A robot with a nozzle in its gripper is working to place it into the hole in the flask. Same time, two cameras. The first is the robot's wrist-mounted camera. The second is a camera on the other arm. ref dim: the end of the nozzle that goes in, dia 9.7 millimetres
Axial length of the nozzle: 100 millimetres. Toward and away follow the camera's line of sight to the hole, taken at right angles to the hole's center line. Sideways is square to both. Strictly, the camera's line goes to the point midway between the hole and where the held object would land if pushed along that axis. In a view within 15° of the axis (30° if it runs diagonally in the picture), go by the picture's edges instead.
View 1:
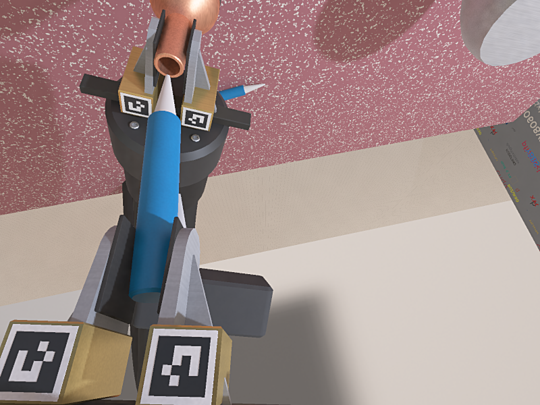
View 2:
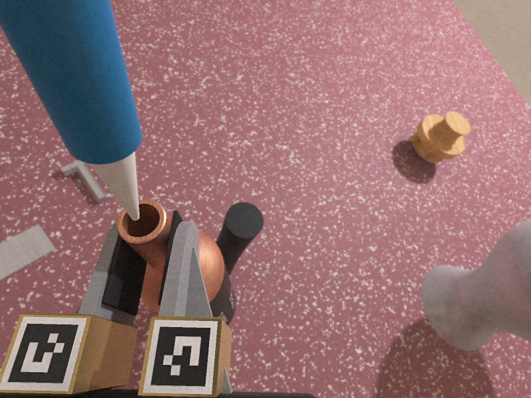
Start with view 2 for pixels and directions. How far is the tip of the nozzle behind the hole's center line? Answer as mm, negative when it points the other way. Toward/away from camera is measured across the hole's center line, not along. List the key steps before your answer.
View 2: tip at [135, 217], hole at [141, 219]
View 1: tip at [167, 76], hole at [168, 66]
Let g be the gap along the axis, d the offset away from view 2's camera, and s the offset to the right in view 2
s ≈ -0.7 mm
In view 2 it looks 1.4 mm out along the axis: 0.52 g + 0.86 d + 0.01 s = 1.4
In view 1 it looks 4.2 mm out along the axis: 0.68 g - 0.45 d - 0.58 s = 4.2
Solving: g = 4.8 mm, d = -1.2 mm
Final answer: -1.2
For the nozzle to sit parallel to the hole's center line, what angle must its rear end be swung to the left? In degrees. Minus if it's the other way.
9
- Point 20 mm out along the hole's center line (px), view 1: [160, 98]
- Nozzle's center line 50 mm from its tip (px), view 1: [161, 163]
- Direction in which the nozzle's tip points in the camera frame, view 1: [-0.12, -0.85, 0.52]
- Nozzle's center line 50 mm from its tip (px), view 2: [60, 22]
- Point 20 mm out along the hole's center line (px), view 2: [111, 182]
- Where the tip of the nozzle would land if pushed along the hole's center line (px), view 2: [141, 224]
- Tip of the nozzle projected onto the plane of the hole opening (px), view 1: [169, 69]
